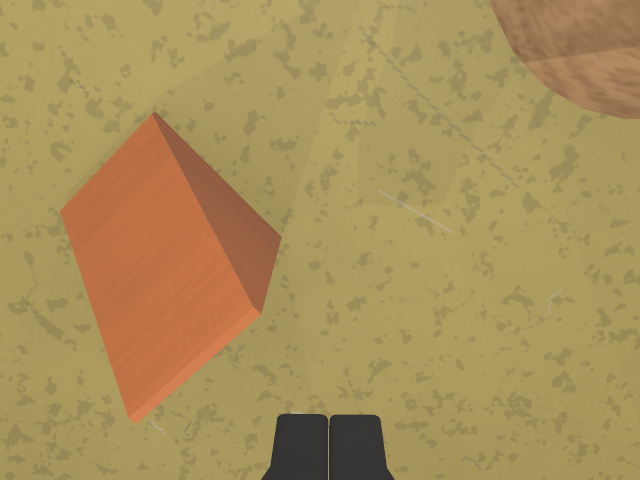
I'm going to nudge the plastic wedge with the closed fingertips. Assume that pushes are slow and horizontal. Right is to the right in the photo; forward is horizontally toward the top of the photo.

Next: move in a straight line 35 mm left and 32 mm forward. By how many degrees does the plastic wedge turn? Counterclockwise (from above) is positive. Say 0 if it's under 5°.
0
